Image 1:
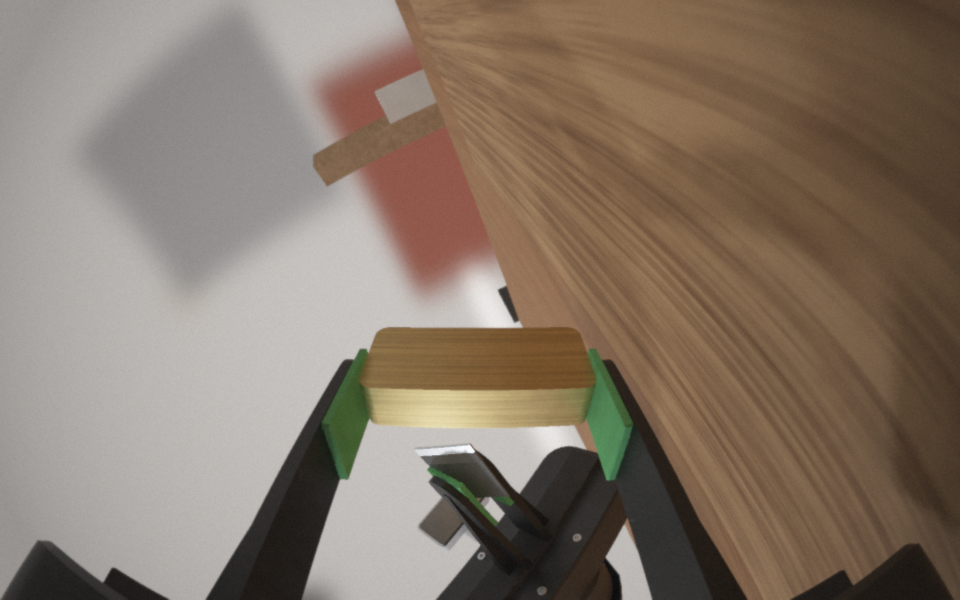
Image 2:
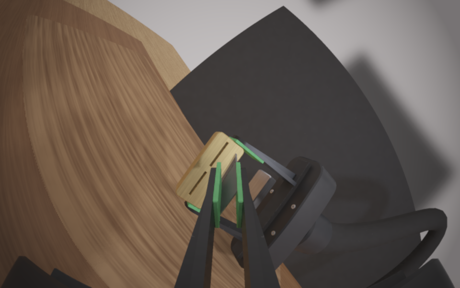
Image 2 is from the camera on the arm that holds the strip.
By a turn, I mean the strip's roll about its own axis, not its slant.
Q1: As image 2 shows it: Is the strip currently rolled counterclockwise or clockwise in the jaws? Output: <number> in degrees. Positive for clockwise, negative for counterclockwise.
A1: 28
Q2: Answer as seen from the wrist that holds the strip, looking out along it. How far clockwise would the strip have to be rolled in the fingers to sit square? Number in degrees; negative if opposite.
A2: -28
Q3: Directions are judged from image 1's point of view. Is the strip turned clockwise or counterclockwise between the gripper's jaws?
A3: counterclockwise
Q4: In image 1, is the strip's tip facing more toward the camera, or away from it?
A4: toward
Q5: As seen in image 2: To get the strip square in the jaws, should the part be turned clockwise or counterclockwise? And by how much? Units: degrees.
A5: 28° counterclockwise
